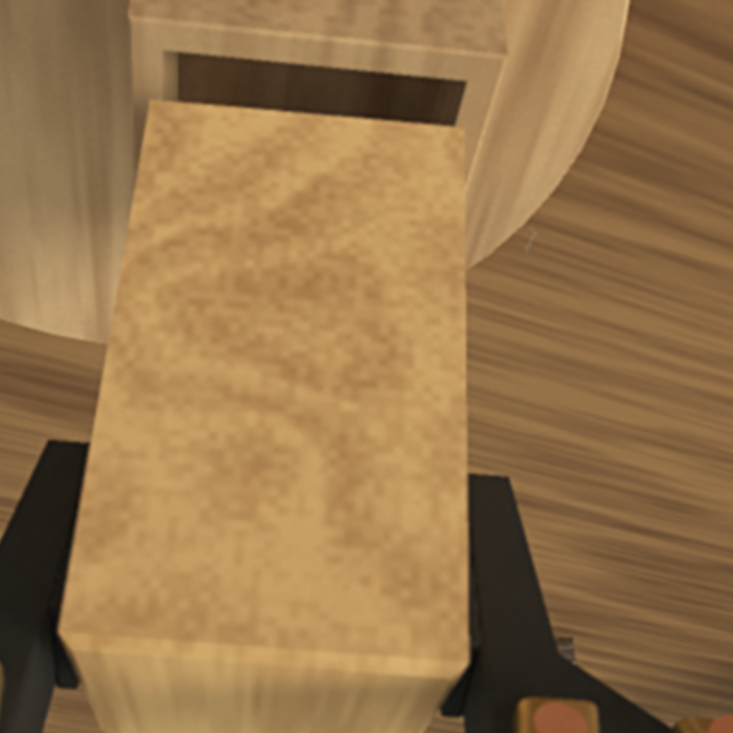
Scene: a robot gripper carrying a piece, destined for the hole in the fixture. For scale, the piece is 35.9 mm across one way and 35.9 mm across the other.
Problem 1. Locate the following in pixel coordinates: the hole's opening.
(301, 178)

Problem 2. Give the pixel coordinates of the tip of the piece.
(300, 206)

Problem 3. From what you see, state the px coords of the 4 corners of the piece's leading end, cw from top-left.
(162, 100), (452, 126), (411, 292), (175, 272)

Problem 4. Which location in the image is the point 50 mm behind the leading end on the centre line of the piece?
(270, 573)

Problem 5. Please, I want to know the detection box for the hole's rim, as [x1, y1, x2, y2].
[162, 50, 467, 280]

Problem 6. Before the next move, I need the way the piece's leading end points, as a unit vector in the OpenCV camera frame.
[0.06, -0.88, 0.48]

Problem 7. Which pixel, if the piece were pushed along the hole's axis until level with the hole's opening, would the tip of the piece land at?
(301, 178)

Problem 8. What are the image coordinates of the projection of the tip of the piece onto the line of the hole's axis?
(300, 206)

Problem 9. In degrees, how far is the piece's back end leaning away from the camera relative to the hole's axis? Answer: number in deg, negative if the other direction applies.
6

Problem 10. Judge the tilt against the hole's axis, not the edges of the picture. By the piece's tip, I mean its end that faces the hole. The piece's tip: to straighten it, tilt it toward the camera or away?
Away, by 6°.

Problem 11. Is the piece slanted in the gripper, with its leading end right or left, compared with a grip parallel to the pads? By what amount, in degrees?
0 degrees

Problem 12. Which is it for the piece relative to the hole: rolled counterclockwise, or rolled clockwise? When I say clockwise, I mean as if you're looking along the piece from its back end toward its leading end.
counterclockwise

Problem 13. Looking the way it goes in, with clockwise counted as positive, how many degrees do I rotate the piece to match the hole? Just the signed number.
+3

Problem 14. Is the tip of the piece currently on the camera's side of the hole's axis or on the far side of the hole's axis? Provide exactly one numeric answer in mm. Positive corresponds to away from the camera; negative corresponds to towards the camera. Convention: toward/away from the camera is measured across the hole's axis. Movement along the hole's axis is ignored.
0
